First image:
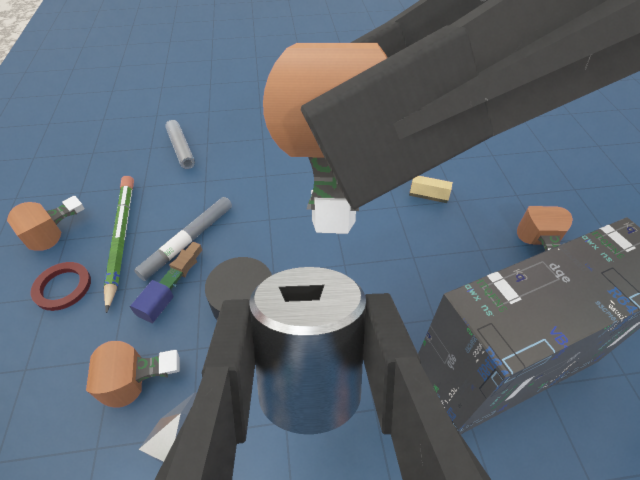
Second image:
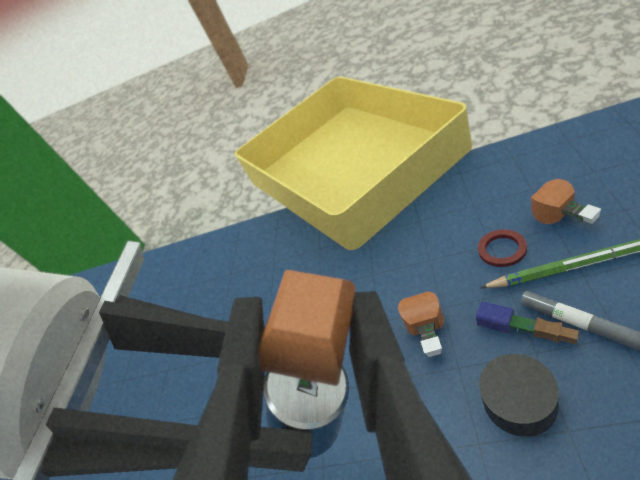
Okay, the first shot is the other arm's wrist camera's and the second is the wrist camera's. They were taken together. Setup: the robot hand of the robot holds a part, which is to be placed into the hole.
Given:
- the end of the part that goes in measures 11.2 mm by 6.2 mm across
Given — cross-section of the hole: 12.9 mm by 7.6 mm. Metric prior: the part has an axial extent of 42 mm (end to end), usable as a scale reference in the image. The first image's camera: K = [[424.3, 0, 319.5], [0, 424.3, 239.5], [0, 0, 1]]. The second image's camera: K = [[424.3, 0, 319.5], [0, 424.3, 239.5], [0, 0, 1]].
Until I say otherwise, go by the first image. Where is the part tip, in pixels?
[332, 227]

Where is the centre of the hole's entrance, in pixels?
[301, 293]

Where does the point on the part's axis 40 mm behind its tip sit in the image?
[334, 54]

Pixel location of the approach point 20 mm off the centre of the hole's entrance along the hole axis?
[299, 225]

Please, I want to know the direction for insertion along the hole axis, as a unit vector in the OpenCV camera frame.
[0.01, 0.90, 0.44]

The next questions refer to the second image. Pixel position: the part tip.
[309, 377]

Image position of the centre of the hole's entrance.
[307, 379]

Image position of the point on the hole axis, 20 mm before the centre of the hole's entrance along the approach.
[310, 352]

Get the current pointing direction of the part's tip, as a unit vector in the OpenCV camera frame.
[-0.02, 0.68, 0.73]

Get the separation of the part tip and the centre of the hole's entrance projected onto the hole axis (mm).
18.9 mm

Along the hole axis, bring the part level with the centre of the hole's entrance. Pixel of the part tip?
[307, 401]

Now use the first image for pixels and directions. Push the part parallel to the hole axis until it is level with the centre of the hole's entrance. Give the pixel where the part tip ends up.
[332, 291]

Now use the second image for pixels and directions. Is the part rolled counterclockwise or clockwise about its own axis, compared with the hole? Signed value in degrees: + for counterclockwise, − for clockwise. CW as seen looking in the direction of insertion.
-9

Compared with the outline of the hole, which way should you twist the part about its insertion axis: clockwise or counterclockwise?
Twist it counterclockwise.

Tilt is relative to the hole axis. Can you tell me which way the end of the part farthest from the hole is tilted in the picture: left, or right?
Left

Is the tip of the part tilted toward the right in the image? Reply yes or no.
yes

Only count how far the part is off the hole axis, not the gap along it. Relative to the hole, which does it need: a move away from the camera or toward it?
away

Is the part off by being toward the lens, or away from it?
Toward the lens, 8.2 mm.
